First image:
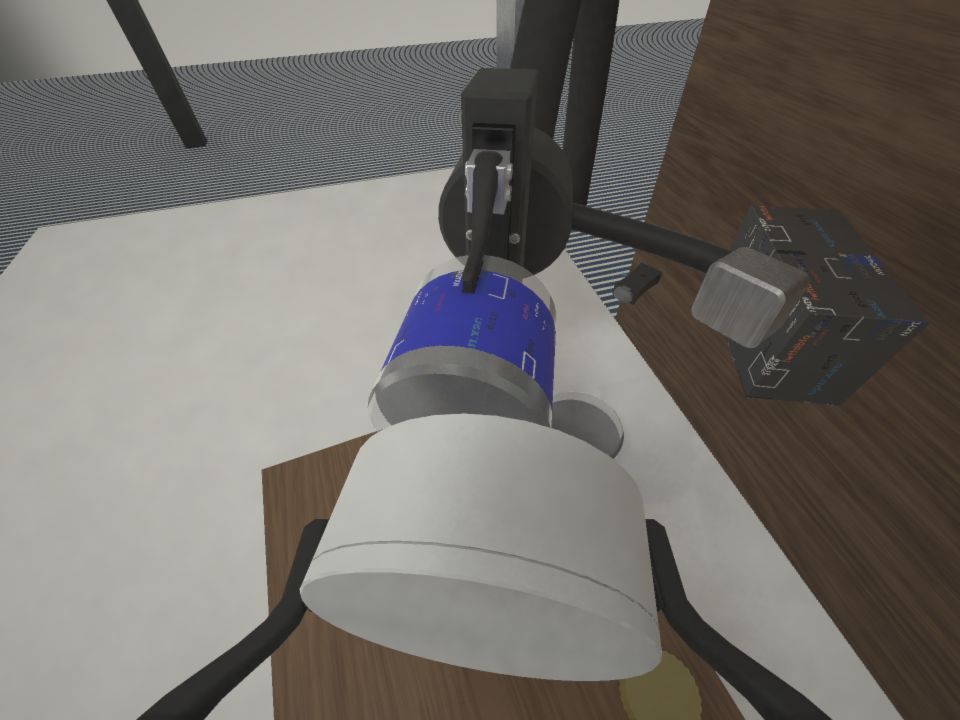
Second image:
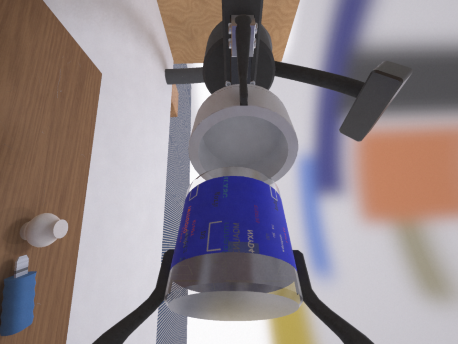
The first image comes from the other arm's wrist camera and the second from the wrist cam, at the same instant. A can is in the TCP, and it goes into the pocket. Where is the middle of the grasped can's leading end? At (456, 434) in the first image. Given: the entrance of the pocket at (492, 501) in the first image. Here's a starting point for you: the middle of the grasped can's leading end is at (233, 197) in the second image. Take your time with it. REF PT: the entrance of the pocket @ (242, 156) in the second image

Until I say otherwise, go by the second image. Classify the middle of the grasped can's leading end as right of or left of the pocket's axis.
Left
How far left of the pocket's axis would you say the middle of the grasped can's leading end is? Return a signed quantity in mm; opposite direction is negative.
7
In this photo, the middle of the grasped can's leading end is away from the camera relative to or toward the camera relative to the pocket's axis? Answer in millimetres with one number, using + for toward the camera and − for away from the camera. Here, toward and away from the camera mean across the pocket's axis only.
-14
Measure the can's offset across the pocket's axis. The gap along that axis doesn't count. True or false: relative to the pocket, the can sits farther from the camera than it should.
True
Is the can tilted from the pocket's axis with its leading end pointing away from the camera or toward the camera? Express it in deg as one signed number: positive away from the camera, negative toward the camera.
0
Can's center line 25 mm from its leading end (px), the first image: (470, 376)
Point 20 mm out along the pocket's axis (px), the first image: (502, 437)
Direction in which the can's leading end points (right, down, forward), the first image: [-0.15, 0.70, -0.70]
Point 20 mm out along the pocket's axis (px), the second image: (244, 177)
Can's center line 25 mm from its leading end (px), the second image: (233, 233)
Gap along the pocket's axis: 24 mm
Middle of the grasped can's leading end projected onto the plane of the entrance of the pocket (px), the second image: (233, 171)
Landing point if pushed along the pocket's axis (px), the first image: (439, 504)
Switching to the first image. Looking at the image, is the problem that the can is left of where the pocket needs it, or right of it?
It's left of it.
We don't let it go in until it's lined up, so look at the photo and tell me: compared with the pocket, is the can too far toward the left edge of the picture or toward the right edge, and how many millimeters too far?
Toward the left edge, 14 mm
